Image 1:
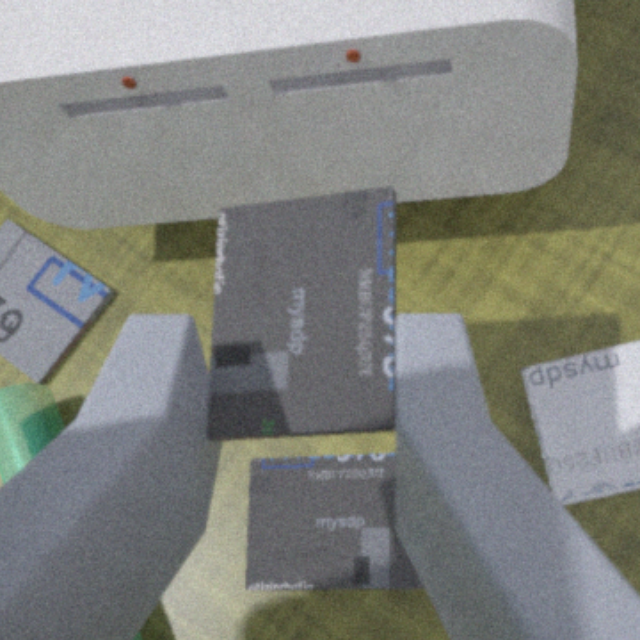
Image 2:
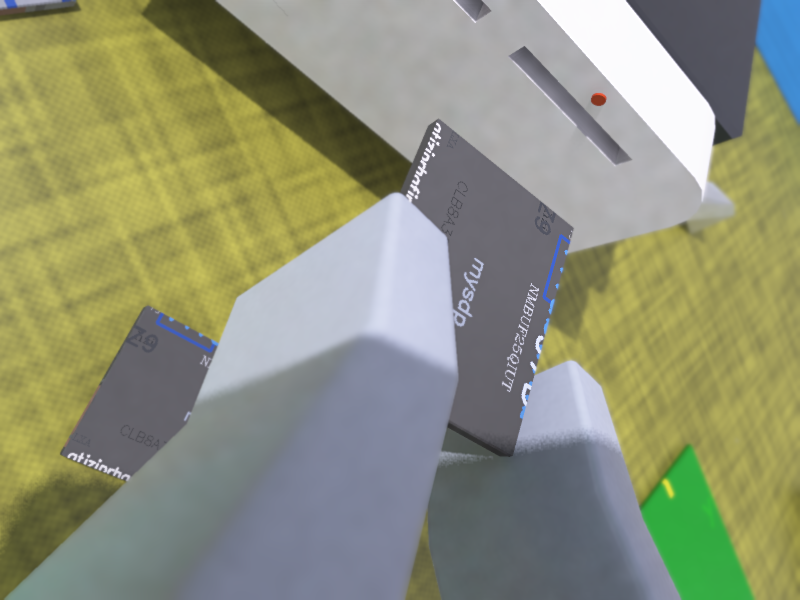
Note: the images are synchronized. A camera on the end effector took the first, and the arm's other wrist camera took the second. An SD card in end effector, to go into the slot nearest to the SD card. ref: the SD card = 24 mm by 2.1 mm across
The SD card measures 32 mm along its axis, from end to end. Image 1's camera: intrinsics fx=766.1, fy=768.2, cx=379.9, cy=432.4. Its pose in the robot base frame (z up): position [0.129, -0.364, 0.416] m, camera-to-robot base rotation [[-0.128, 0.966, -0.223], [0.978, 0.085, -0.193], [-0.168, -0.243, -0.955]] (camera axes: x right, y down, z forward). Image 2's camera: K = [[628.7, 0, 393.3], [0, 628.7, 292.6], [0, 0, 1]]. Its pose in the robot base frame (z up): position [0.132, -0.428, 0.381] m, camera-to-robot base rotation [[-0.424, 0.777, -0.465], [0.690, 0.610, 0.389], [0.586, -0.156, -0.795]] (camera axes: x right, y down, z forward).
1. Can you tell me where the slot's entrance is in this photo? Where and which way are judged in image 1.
(359, 77)
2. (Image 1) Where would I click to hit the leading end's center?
(306, 200)
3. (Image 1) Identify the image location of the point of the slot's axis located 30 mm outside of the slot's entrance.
(357, 281)
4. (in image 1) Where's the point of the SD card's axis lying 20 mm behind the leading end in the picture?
(302, 342)
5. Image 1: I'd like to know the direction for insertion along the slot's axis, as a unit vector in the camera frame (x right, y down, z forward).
[0.00, -0.97, 0.25]
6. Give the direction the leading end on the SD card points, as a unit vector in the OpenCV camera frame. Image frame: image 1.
[0.00, -0.97, 0.25]
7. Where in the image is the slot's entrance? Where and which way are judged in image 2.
(573, 110)
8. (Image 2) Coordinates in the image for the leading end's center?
(504, 178)
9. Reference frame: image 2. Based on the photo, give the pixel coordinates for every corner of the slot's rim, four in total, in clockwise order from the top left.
(507, 56), (524, 45), (632, 159), (614, 166)
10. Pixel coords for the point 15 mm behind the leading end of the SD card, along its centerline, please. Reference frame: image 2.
(471, 277)
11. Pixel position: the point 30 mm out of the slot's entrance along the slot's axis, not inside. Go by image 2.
(520, 288)
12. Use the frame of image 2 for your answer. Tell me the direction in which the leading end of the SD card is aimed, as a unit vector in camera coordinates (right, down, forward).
[0.33, -0.85, 0.41]
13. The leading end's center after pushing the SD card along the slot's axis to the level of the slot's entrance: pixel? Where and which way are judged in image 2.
(538, 79)
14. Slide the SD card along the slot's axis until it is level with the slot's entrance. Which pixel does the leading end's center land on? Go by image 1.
(310, 86)
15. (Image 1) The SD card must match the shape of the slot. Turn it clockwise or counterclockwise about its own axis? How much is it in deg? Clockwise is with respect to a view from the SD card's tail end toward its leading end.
3.8 degrees clockwise
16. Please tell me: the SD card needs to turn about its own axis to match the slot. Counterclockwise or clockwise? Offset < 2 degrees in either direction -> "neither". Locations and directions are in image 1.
clockwise
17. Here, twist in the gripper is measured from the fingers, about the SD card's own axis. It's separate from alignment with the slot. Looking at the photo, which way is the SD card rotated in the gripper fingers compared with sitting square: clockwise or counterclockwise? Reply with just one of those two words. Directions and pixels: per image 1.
counterclockwise
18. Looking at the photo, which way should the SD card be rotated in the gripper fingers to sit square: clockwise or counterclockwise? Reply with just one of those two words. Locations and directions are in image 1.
clockwise
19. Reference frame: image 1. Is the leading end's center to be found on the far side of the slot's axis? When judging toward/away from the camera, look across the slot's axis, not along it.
yes
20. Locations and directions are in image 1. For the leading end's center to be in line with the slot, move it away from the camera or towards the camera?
towards
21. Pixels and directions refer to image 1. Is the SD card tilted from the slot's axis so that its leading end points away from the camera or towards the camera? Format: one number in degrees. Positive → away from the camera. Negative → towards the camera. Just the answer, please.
0.0
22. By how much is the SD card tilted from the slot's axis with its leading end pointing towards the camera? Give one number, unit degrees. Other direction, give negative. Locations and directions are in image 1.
0.0
